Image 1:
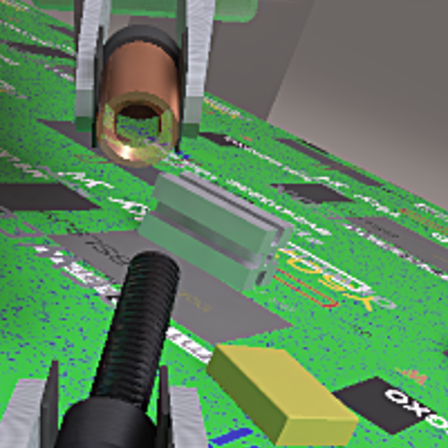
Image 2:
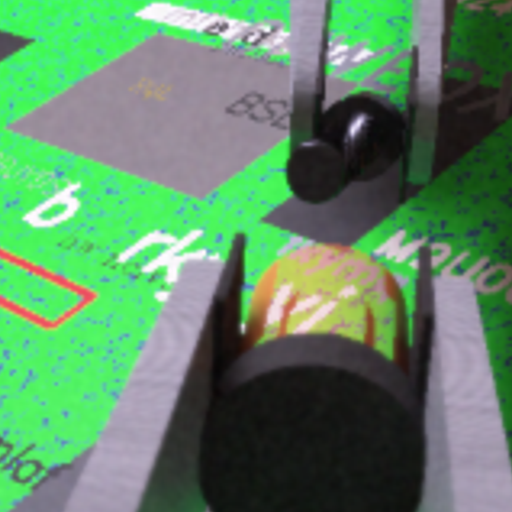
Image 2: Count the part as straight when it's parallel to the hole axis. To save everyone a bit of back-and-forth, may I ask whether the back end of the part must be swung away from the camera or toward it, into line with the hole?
Toward
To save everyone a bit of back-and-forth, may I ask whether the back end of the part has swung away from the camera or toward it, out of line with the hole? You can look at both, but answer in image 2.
Away
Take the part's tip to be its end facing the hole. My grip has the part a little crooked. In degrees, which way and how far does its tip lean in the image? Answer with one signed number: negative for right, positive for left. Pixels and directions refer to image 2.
10°
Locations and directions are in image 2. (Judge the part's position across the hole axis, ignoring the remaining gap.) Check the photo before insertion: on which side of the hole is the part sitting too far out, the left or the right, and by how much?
The left, 4.6 mm
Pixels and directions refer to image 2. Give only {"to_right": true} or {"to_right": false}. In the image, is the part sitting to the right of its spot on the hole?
{"to_right": false}
